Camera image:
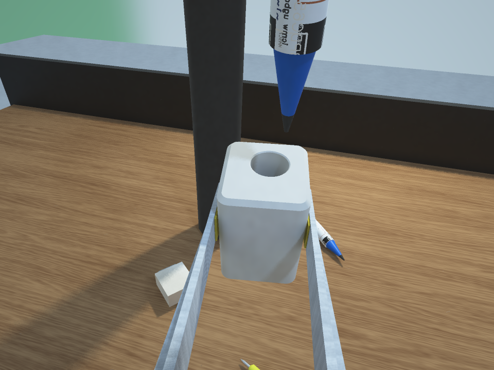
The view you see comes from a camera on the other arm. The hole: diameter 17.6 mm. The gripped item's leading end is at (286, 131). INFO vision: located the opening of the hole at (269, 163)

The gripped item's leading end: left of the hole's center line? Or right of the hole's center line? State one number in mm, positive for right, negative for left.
5.5

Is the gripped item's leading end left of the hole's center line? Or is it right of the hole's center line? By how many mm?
5.5 mm right

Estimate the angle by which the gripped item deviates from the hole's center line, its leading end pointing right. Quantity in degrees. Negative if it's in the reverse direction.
1

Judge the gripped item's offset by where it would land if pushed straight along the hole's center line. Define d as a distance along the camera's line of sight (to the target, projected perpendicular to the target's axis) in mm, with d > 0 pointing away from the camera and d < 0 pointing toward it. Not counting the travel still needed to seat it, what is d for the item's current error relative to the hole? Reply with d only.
-6.7

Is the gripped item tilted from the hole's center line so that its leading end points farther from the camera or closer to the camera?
Farther

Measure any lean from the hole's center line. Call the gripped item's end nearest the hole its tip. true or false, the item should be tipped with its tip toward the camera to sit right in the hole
true
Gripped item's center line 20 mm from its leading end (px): (290, 84)
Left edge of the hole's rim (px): (250, 161)
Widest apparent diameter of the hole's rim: 39 px
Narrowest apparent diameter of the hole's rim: 24 px
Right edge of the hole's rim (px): (289, 165)
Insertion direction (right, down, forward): [-0.02, 0.73, 0.68]
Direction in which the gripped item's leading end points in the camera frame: [0.00, 0.69, 0.73]
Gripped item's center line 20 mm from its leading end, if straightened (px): (291, 83)
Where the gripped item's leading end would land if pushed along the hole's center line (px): (281, 173)
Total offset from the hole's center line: 8.6 mm
